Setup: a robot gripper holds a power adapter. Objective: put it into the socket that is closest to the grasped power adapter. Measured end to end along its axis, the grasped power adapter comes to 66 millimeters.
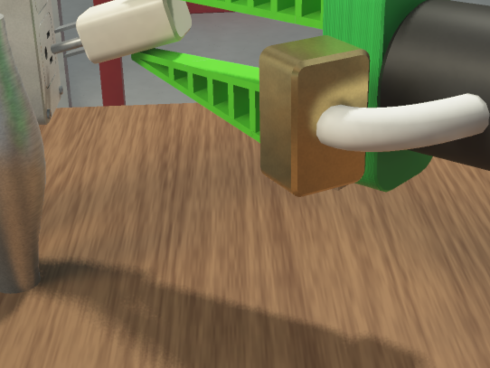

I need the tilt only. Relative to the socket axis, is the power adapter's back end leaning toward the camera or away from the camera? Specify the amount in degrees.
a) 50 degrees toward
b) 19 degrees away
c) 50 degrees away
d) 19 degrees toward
d

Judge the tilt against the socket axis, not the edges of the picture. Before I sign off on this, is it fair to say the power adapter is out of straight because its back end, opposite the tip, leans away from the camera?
No

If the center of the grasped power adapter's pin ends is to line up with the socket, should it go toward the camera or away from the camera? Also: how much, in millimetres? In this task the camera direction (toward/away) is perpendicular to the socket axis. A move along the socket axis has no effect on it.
Can't tell exactly from this view: somewhere between 0.0 mm and 11.0 mm away. I'd look again from closer, or from another side.

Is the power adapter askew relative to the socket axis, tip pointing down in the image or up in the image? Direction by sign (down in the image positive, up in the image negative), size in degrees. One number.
12

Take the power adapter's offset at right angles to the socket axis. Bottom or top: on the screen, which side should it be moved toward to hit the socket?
bottom

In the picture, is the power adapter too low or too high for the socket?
It's too high in the picture.

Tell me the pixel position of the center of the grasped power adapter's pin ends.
(57, 45)

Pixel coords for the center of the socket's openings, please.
(48, 50)

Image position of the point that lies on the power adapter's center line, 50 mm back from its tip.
(149, 19)

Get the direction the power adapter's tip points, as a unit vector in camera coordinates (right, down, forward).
[-0.91, 0.16, 0.39]

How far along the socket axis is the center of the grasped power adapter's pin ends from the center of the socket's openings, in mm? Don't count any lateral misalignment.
5.7 mm

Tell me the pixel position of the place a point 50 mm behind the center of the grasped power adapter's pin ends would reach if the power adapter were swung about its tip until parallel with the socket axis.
(160, 41)

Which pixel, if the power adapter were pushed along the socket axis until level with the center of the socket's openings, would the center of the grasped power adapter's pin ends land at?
(45, 46)
